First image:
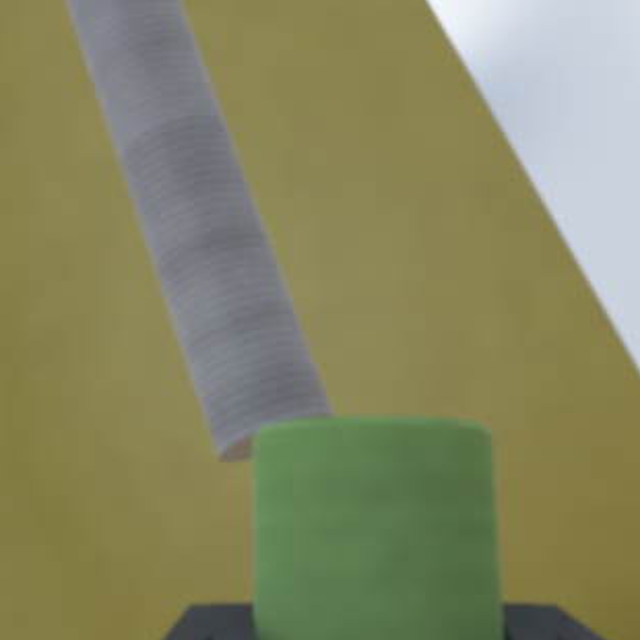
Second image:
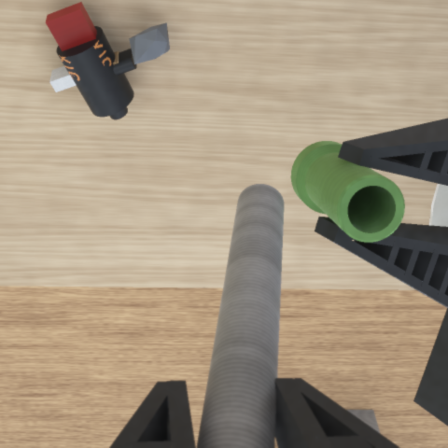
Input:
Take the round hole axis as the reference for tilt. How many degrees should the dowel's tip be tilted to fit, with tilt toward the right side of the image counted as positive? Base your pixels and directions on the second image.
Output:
-12°
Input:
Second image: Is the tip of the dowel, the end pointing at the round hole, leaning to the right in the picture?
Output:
Yes
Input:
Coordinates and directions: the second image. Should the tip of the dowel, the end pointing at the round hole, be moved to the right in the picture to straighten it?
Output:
No
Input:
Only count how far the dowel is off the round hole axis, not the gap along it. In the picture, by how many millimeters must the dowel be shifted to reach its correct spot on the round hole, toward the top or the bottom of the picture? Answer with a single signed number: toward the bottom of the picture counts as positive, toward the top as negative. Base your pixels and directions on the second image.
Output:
+2 mm
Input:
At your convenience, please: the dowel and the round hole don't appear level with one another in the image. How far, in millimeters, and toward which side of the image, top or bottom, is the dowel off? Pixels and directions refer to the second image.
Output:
Toward the top, 2 mm
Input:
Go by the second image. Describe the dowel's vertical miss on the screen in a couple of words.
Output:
Too far up
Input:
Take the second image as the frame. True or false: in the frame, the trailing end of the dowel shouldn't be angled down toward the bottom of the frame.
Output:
True
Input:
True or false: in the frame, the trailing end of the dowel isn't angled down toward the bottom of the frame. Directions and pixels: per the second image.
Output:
False
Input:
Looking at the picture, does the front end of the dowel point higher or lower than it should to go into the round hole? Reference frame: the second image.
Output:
higher
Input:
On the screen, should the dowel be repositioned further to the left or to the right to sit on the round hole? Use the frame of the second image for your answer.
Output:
It should be repositioned further to the right.
